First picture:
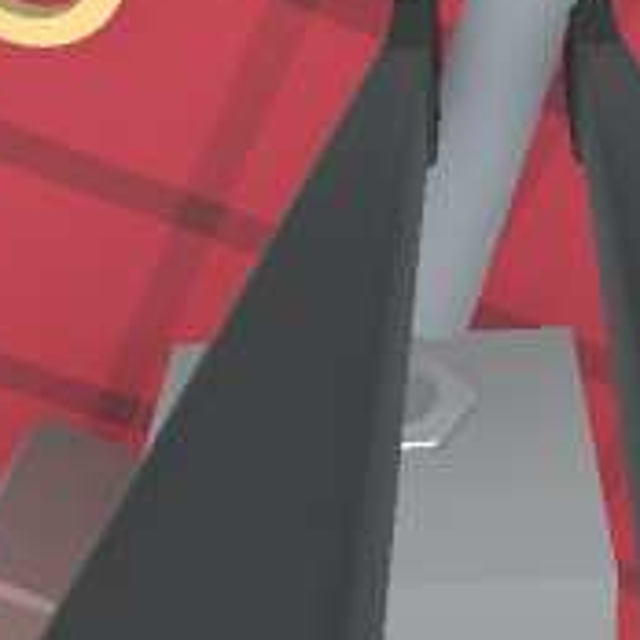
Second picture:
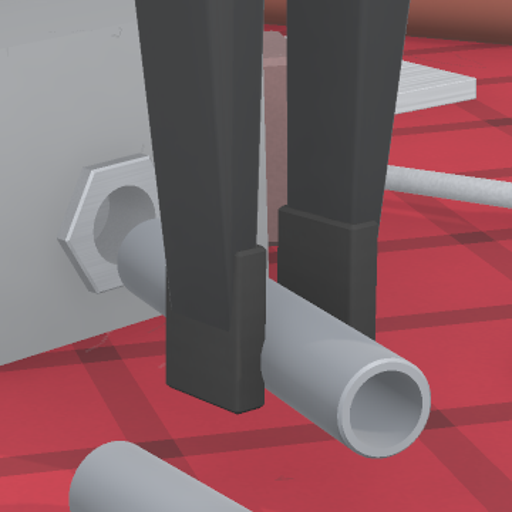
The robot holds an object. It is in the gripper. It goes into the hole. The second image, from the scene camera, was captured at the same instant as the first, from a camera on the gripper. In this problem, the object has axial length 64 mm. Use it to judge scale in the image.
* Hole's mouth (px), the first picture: (392, 396)
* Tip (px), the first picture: (424, 309)
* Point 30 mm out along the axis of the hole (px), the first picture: (376, 197)
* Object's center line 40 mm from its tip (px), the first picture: (512, 24)
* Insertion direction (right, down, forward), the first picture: [0.04, 0.88, 0.48]
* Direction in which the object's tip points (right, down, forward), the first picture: [-0.26, 0.85, 0.46]
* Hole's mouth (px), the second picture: (124, 225)
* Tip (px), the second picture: (155, 258)
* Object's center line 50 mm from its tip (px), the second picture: (324, 369)
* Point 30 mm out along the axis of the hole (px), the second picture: (265, 268)
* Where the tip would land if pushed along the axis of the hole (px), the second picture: (100, 240)
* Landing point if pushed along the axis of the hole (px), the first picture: (429, 388)
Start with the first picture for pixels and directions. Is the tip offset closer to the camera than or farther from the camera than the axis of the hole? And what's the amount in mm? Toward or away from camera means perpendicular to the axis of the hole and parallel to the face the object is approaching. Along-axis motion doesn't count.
Farther, 1.1 mm
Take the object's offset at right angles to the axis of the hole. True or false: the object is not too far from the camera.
False
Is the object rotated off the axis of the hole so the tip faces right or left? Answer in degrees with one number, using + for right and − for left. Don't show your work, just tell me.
-17
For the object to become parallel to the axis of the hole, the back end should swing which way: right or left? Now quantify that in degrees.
Left, 17 degrees
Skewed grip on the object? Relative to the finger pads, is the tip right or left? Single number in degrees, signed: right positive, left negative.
-17
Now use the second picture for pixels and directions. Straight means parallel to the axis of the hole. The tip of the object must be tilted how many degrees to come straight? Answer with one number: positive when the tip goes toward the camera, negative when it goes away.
+16°
